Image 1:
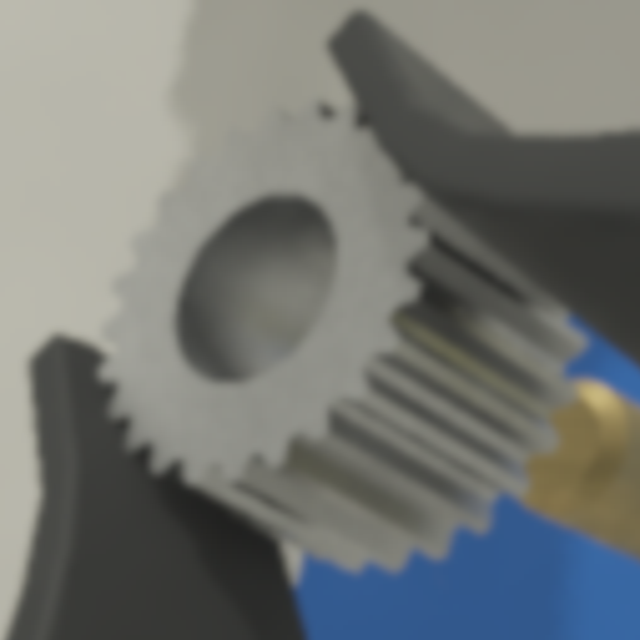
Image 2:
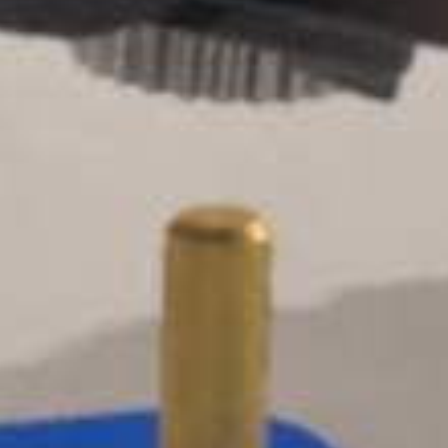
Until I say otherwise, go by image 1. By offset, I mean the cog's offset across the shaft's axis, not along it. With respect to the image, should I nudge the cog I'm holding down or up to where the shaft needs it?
up
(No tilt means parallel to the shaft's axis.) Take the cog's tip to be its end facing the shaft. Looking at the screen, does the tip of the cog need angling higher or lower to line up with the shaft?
Higher
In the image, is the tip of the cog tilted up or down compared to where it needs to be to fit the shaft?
down
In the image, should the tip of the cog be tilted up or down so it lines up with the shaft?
up
